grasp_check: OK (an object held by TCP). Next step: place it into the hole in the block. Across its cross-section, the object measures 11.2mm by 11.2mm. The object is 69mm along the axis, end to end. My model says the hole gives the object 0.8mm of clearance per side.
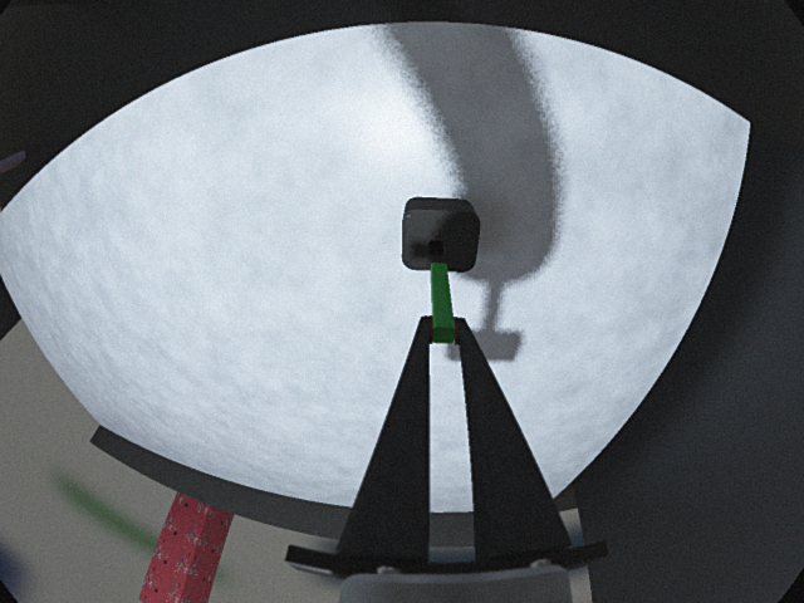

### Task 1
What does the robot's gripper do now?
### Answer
It's lined up and straight, so guide it straight in.
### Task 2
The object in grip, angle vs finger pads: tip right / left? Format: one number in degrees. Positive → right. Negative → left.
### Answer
-0.1
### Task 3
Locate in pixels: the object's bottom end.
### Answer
(438, 269)
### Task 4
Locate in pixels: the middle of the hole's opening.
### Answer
(436, 248)
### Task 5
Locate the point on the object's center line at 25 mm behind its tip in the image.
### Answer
(440, 289)
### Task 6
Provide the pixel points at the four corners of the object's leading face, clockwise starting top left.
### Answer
(430, 262), (447, 263), (445, 277), (430, 276)
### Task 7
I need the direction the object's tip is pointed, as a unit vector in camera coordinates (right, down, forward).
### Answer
[0.07, -0.56, 0.83]
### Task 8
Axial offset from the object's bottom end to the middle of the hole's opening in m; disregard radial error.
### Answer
0.036 m
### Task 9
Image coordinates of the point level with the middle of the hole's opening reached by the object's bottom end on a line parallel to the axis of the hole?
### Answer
(436, 248)
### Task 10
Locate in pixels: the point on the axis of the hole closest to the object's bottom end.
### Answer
(438, 269)
